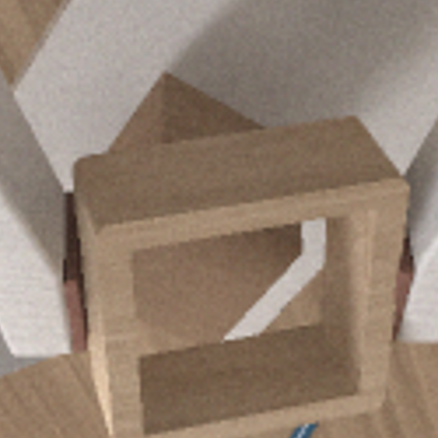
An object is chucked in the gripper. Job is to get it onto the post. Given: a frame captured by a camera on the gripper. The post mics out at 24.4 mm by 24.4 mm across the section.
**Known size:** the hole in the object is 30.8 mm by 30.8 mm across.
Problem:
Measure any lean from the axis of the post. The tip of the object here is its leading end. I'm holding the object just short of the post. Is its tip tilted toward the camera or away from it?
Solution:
Away from the camera.

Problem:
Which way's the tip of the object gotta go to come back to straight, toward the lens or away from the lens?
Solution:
Toward

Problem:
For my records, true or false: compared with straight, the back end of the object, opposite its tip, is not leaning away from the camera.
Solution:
True

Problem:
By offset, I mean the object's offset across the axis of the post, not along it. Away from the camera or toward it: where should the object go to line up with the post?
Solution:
Away from it

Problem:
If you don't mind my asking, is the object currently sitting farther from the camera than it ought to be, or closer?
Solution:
closer

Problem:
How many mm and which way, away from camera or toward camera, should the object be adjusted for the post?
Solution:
8 mm away from the camera.

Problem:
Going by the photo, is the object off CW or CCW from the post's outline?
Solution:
It's off 34° CCW.

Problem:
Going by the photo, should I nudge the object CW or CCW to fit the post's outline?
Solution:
Nudge it 34° CW.

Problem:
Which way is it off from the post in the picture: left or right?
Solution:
Right

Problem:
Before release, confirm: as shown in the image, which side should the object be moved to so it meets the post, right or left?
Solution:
Left

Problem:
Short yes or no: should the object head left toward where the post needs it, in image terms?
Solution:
Yes

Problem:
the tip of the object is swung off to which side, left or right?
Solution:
left
